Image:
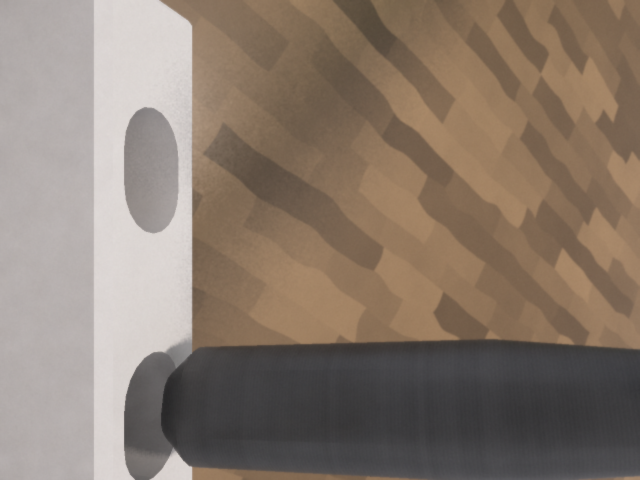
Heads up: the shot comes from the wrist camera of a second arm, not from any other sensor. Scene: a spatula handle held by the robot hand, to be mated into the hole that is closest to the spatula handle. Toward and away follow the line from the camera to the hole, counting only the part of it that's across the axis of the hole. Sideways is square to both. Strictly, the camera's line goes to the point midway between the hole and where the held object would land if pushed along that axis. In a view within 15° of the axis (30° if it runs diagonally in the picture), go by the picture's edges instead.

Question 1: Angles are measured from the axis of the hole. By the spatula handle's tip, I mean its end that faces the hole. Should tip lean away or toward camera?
toward
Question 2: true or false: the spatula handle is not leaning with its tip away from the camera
false
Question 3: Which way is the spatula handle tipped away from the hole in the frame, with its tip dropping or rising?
dropping
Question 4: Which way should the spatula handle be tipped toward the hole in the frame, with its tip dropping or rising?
rising
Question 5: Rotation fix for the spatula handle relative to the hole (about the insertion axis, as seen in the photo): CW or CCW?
CCW
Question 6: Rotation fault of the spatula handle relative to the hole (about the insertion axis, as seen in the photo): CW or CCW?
CW
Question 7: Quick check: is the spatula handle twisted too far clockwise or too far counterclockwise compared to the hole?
clockwise
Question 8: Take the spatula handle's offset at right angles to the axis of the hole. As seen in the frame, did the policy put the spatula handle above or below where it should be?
Above
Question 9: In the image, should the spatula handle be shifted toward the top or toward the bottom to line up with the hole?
Toward the bottom
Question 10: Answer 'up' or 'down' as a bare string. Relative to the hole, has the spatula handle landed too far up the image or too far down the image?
up
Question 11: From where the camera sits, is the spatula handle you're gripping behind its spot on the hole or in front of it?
Behind
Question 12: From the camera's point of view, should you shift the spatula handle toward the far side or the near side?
The near side
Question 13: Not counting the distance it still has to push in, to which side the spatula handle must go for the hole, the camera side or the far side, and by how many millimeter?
To the camera side, 2 mm.
